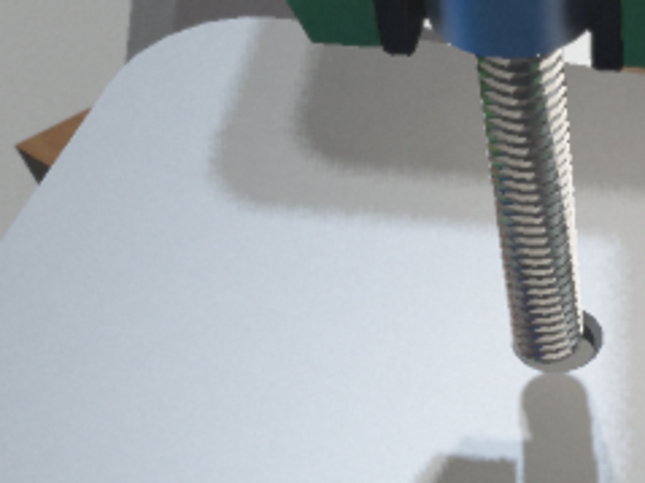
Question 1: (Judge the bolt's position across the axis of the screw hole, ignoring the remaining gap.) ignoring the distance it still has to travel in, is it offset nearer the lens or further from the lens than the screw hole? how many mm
nearer the lens, 3.5 mm
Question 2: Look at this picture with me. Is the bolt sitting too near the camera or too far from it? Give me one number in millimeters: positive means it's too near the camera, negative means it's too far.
+3.5 mm
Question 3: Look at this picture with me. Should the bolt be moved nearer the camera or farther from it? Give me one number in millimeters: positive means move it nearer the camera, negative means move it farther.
-3.5 mm
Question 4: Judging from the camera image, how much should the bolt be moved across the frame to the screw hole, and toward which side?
0.7 mm toward the right
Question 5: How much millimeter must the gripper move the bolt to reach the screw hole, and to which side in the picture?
0.7 mm to the right
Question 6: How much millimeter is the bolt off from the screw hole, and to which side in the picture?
0.7 mm to the left
